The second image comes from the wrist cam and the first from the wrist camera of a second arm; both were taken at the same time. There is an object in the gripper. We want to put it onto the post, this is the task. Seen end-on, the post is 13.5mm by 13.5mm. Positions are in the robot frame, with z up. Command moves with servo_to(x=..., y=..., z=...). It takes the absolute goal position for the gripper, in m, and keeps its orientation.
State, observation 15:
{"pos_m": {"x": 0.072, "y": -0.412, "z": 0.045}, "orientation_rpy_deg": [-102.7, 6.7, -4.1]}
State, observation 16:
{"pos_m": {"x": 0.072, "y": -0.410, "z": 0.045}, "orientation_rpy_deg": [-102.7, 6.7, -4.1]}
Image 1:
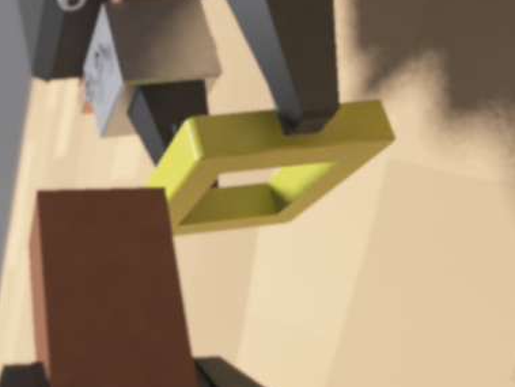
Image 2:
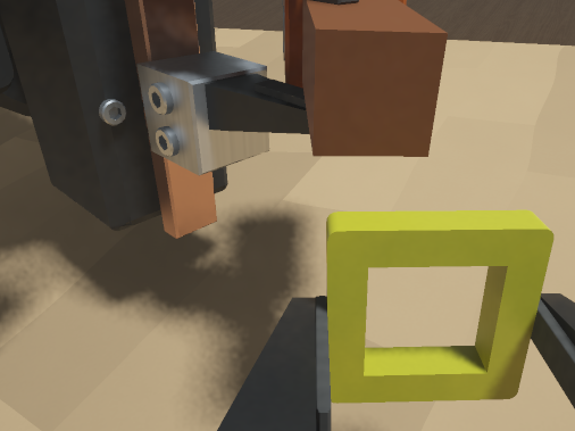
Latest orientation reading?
[-102.7, 6.7, -4.1]
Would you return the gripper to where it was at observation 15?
servo_to(x=0.072, y=-0.412, z=0.045)
